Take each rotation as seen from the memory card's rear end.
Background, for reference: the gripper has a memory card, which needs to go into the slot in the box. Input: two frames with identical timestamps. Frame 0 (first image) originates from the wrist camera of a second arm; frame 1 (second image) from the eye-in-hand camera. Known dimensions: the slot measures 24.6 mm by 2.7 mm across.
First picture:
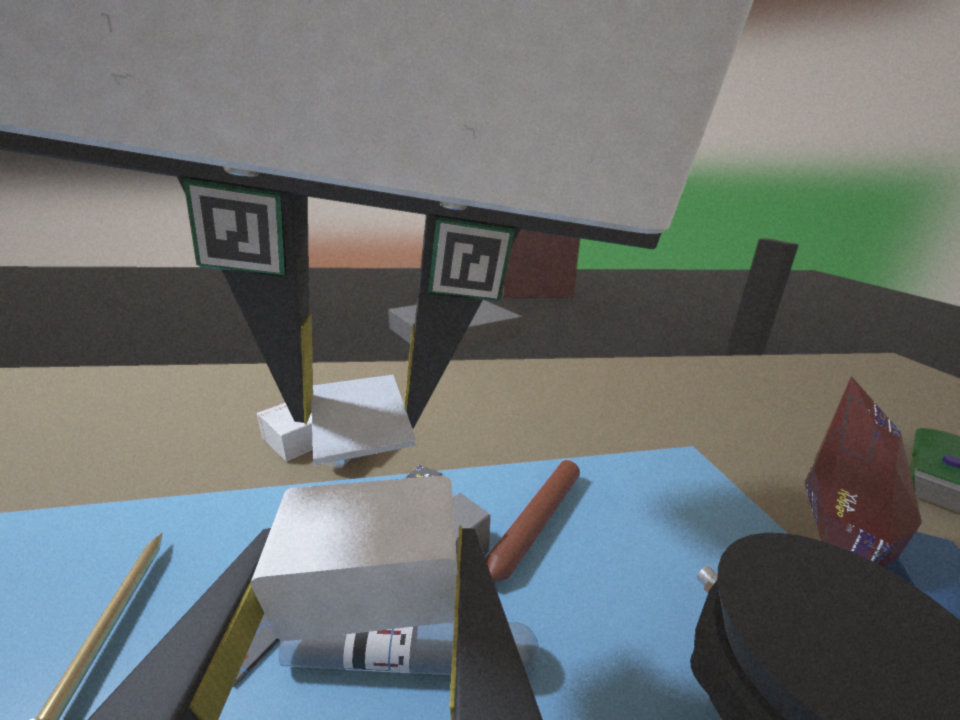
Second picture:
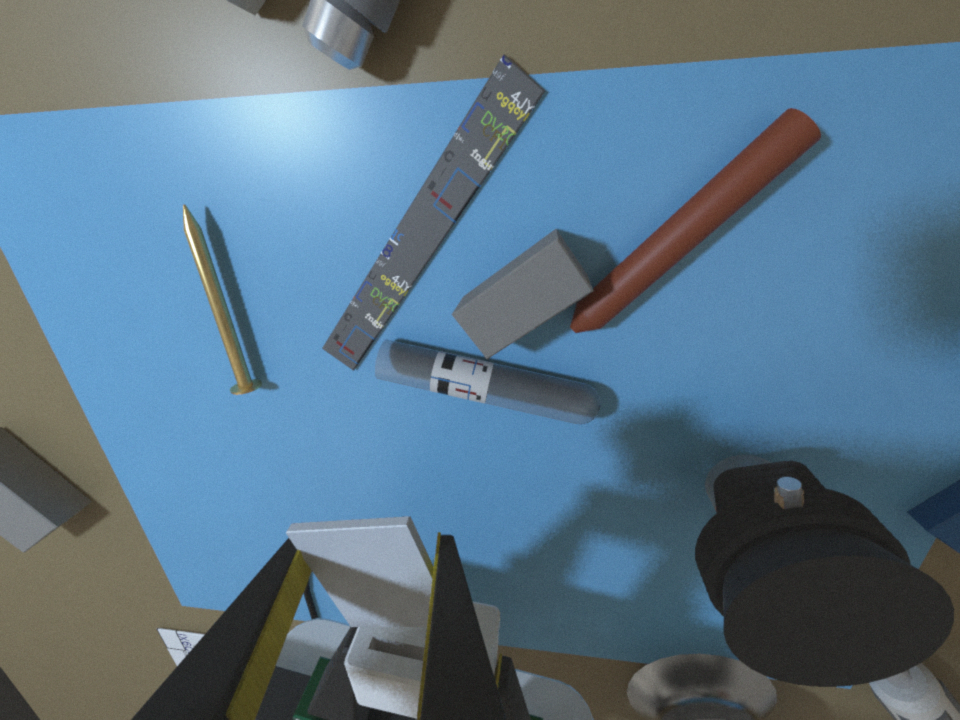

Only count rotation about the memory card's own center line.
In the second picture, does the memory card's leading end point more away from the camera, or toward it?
Away

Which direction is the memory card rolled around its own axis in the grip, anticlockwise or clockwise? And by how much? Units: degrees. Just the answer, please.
Clockwise, 7 degrees

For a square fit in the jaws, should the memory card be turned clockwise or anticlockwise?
Anticlockwise
